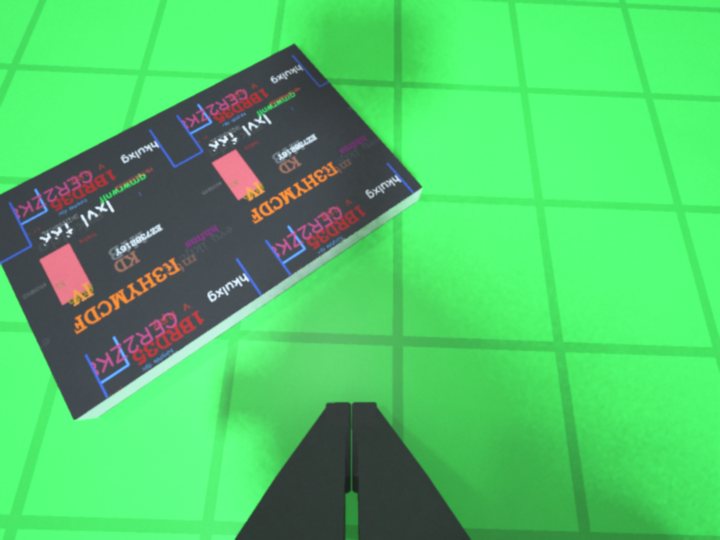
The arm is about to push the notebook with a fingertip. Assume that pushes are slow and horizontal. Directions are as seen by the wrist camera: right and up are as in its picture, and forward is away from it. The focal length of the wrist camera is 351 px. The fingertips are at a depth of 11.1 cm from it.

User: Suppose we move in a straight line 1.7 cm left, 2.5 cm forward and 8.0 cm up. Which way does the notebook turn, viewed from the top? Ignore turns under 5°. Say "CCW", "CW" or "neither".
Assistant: CCW

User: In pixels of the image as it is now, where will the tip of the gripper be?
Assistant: [308, 179]

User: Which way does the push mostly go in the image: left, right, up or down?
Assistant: up

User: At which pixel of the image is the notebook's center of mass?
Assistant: [210, 204]
